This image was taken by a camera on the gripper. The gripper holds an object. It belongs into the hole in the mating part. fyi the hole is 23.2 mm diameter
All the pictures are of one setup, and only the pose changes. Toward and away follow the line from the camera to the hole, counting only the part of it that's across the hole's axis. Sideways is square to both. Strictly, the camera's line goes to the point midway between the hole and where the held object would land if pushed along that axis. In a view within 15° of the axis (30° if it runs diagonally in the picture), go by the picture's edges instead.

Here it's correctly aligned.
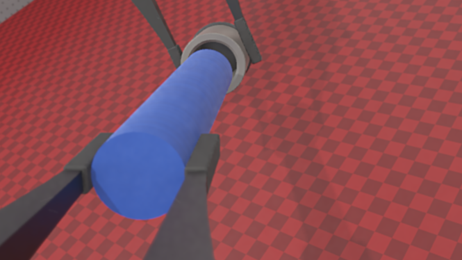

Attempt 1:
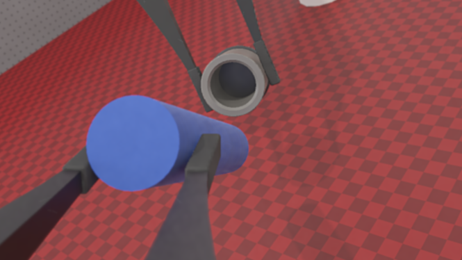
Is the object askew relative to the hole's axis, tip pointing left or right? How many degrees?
right, 3°
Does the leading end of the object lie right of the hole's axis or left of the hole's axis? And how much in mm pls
left, 1.4 mm
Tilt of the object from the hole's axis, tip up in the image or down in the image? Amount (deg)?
down, 16°
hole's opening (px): (232, 85)
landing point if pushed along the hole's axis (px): (230, 135)
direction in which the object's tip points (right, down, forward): [0.07, 0.13, 0.99]

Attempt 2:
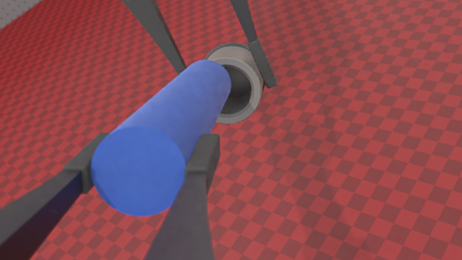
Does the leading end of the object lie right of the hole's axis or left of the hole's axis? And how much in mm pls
left, 9.8 mm
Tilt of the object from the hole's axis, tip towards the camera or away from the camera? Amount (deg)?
away, 3°
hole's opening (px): (226, 91)
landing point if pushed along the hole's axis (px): (207, 82)
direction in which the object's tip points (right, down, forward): [-0.01, -0.19, 0.98]

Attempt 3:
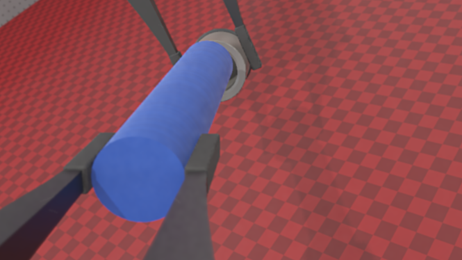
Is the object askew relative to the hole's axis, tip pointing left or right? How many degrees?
0°
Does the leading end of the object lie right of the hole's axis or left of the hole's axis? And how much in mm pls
right, 0.4 mm
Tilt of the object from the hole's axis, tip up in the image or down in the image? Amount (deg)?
up, 3°
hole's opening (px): (214, 72)
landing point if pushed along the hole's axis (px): (214, 56)
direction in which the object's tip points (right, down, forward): [0.00, -0.28, 0.96]

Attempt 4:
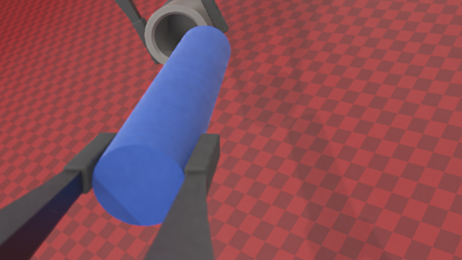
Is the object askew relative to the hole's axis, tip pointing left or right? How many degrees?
0°
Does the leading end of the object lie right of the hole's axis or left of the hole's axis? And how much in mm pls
right, 16.8 mm
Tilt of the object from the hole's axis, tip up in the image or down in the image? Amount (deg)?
up, 4°
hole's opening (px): (177, 37)
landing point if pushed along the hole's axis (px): (212, 39)
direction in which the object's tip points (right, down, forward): [-0.01, -0.36, 0.93]

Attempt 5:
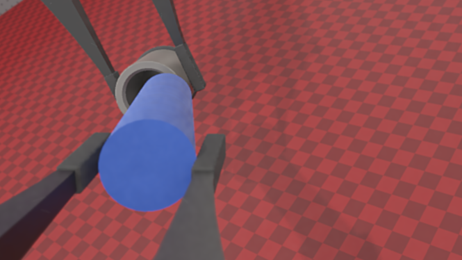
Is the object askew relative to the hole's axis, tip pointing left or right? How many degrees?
left, 11°
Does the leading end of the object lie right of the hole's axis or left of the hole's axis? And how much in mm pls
right, 8.4 mm
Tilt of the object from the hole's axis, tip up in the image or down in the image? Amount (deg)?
down, 7°
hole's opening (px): (149, 95)
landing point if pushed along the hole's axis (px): (168, 95)
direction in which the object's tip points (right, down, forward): [-0.19, -0.12, 0.97]
